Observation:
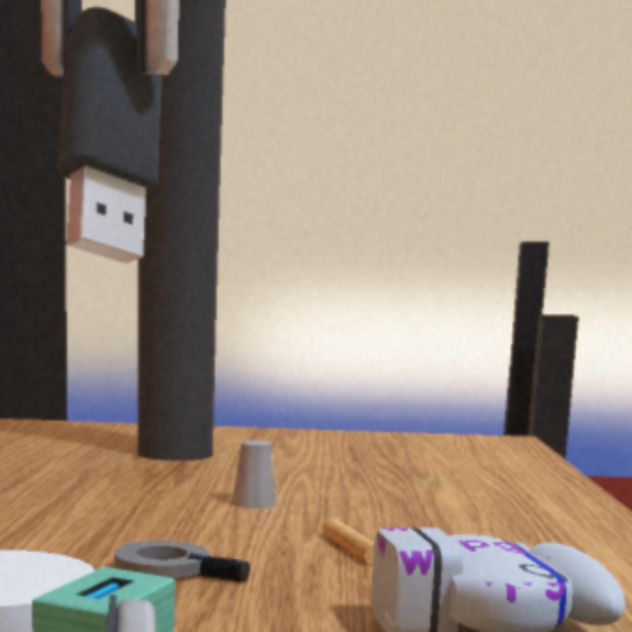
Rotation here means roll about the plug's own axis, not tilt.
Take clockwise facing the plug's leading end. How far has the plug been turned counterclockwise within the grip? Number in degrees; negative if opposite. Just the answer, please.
+29
